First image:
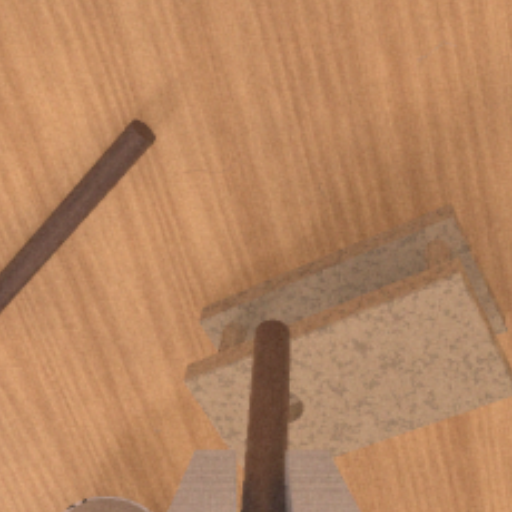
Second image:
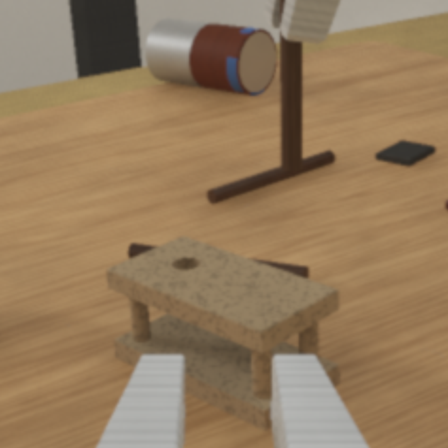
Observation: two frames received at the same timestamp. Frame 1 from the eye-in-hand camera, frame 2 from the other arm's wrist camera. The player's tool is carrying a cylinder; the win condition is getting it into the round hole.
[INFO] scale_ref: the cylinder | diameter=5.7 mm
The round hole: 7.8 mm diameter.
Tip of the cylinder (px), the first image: (272, 335)
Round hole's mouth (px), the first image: (283, 407)
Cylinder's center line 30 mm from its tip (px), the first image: (266, 457)
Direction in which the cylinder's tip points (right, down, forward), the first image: [0.05, -0.56, 0.83]
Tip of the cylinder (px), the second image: (291, 167)
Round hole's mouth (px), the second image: (186, 263)
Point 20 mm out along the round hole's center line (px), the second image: (180, 193)
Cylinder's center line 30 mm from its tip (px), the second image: (291, 56)
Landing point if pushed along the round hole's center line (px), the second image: (294, 243)
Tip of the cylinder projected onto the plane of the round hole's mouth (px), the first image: (283, 266)
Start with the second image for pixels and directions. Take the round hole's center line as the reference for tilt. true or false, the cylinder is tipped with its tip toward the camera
false
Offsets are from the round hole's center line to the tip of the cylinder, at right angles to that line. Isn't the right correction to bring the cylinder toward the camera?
Yes
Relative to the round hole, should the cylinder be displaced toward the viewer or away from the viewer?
Toward the viewer
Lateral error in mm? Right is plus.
29.2 mm
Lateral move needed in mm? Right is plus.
-29.2 mm
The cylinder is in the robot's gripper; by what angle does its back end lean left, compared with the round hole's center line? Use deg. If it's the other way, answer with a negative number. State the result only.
-1
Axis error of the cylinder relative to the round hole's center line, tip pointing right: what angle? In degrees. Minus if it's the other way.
-1
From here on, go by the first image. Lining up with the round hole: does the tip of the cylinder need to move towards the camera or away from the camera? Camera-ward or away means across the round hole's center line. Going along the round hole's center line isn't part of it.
Away
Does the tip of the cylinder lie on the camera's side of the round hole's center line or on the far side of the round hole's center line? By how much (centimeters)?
Camera's side, 3.05 cm
